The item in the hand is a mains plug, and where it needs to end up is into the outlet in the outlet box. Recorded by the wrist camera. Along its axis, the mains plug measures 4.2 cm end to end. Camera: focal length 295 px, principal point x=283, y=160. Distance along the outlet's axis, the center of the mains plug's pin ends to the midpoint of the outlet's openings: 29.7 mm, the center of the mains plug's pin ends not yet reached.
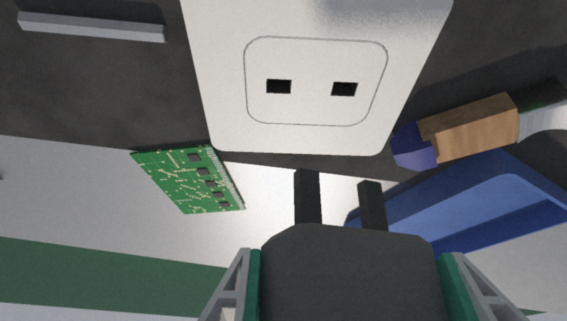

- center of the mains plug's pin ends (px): x=338, y=176
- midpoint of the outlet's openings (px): x=311, y=87
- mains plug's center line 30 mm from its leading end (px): x=349, y=285
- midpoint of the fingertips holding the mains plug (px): x=347, y=261
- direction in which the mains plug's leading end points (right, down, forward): [0.00, -0.89, 0.45]
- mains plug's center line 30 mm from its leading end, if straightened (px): x=352, y=281
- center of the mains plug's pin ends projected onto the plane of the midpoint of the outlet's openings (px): x=329, y=108
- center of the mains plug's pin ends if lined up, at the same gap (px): x=317, y=157

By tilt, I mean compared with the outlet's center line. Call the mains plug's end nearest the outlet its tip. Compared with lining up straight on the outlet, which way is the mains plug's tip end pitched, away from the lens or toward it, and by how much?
Toward the lens, 11°

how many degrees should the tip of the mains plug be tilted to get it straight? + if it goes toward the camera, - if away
-11°

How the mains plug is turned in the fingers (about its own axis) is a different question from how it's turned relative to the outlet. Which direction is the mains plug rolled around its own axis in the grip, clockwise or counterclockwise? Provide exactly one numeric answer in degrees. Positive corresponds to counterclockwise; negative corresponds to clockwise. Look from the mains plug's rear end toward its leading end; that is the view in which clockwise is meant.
-23

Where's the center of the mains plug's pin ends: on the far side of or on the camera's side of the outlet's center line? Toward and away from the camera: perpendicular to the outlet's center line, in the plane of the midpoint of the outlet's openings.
far side

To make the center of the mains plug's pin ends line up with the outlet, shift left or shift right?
left

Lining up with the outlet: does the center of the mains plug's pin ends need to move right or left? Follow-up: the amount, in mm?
left, 5.4 mm

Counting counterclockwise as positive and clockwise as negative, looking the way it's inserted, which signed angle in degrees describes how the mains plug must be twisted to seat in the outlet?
21°

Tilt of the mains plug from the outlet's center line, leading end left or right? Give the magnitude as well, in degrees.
right, 1°

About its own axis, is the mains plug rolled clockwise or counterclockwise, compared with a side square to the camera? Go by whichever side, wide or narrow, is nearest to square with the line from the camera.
clockwise
